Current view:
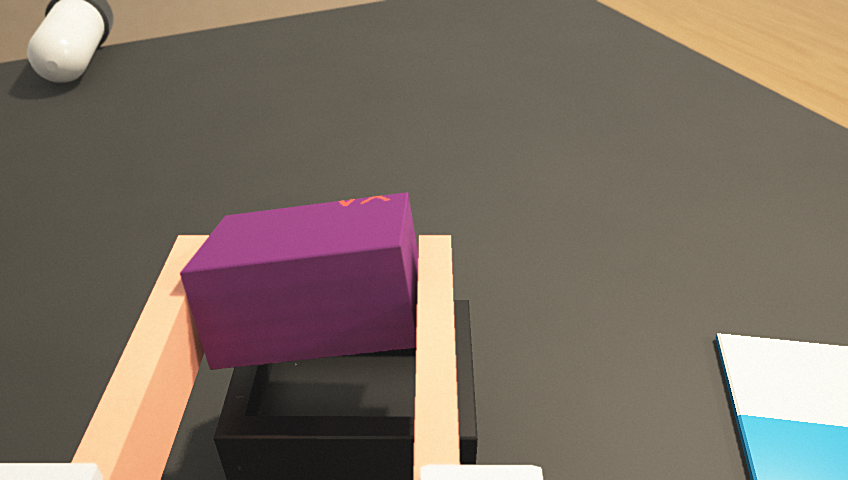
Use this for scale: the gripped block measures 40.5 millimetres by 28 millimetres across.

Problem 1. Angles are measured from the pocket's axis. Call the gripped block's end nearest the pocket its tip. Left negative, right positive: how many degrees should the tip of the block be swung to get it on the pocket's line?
-5°
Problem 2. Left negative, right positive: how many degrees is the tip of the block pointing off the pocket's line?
5°
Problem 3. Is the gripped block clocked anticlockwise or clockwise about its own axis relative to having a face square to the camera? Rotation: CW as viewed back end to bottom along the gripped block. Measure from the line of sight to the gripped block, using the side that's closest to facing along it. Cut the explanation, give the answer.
Clockwise
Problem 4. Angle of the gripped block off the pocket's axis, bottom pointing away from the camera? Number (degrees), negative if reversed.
-16
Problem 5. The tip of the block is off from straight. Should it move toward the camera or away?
away
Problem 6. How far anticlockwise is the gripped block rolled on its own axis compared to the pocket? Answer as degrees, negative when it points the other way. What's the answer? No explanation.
0
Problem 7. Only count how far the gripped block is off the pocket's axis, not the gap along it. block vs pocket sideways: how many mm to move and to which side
5 mm, right
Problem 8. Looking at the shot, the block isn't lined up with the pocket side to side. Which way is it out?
Left
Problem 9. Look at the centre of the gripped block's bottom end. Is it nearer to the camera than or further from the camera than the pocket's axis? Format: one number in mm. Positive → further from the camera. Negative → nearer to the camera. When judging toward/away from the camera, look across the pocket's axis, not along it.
-1
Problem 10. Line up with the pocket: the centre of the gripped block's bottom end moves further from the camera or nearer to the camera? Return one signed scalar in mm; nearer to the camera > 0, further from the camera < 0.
-1
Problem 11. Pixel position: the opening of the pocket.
(354, 360)
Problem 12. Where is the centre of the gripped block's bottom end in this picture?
(324, 322)
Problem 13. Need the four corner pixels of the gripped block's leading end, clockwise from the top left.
(248, 301), (422, 280), (418, 348), (210, 370)
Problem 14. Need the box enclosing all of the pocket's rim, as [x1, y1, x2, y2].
[244, 313, 451, 416]
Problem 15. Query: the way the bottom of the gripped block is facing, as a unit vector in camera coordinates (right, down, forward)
[0.14, 0.91, 0.39]
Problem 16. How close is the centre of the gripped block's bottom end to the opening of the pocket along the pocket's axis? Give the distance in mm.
14 mm
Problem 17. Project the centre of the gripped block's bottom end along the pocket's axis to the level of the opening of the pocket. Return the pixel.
(330, 368)
